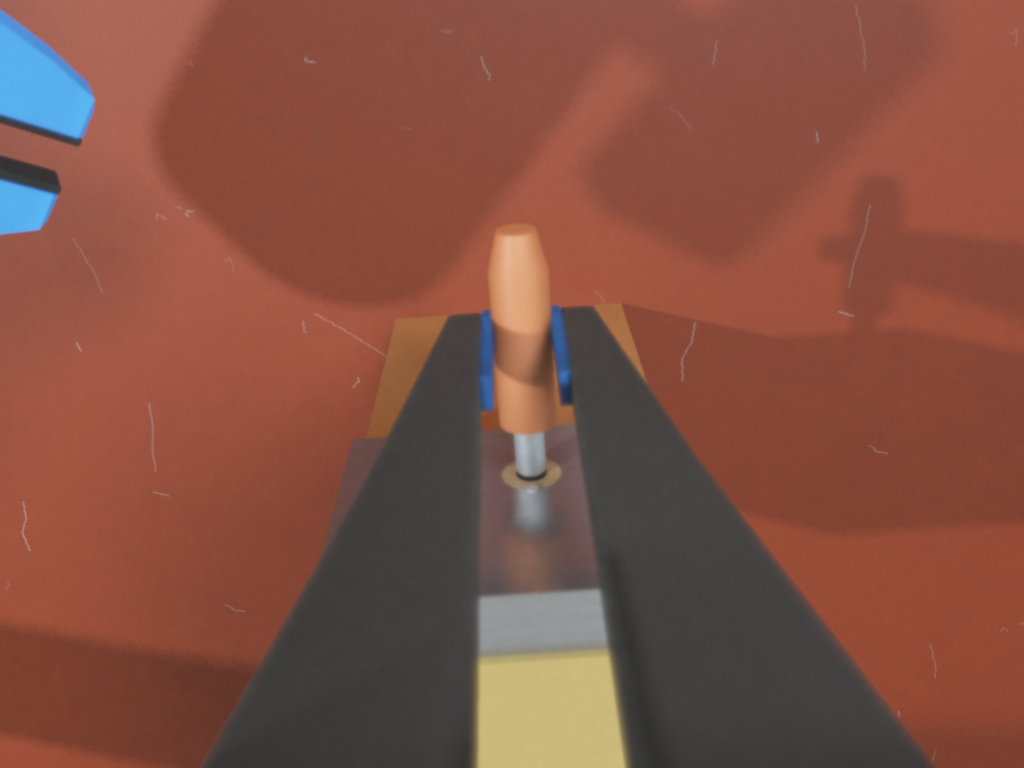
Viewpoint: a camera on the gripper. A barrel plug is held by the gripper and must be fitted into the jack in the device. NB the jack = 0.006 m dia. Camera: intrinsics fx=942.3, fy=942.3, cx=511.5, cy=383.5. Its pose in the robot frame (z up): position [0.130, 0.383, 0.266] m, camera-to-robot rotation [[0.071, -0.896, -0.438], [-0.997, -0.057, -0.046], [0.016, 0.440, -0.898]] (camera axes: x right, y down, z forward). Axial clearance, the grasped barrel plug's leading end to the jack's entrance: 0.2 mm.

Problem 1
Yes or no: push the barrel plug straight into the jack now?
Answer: Yes. It's lined up and straight, so push it straight in.

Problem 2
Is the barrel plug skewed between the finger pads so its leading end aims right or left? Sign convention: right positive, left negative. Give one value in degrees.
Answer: 0

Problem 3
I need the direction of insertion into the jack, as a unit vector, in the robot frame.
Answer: [-0.99, -0.14, 0.00]

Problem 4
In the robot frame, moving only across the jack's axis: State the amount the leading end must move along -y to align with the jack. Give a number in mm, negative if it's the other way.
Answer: 0.0

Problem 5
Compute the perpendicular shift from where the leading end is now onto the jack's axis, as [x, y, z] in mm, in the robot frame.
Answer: [0.0, 0.0, 0.2]

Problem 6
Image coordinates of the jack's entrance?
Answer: (531, 473)

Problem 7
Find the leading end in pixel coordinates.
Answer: (531, 472)

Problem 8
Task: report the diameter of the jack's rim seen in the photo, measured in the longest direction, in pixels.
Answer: 31

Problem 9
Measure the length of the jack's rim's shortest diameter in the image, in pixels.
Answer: 16

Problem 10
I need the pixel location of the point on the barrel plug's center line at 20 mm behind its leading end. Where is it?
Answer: (525, 376)

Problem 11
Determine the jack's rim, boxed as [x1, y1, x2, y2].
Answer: [516, 465, 547, 481]

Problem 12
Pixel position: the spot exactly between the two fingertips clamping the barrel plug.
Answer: (521, 322)

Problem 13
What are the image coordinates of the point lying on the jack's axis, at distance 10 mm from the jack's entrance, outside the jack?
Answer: (528, 426)

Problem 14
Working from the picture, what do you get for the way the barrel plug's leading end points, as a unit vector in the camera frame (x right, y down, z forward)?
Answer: [0.07, 0.90, 0.44]

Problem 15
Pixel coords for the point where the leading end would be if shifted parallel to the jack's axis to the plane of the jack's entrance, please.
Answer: (531, 472)

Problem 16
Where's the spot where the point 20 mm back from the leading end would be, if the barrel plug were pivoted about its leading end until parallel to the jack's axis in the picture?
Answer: (524, 376)

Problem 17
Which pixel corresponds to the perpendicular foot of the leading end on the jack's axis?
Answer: (531, 472)
